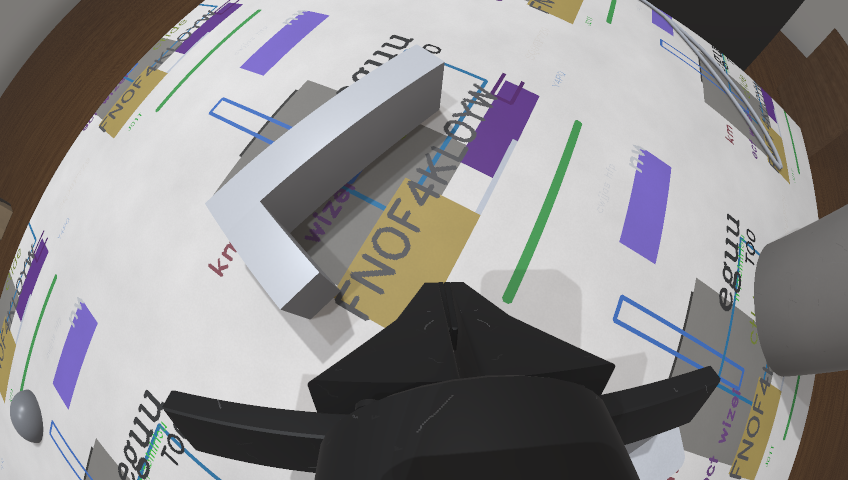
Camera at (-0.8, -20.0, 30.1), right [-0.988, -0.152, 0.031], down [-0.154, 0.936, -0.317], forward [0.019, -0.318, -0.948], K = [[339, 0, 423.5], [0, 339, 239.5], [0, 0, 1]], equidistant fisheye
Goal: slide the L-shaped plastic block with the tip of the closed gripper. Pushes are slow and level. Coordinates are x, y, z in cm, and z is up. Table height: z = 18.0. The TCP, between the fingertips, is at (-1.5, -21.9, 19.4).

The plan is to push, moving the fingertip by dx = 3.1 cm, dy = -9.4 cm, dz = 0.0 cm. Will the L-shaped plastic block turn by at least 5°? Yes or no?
Yes
